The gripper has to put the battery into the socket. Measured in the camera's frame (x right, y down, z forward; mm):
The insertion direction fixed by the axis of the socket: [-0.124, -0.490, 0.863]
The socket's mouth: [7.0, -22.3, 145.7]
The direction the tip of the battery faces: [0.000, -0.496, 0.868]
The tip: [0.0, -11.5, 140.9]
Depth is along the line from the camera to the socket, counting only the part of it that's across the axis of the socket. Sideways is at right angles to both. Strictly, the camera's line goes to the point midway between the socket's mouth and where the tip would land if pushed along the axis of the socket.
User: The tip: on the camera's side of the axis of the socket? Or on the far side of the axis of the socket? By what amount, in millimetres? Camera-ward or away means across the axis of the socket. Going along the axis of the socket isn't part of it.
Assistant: far side, 4 mm

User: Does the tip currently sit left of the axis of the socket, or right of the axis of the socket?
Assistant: left

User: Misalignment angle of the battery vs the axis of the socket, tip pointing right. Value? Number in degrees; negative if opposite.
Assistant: +7
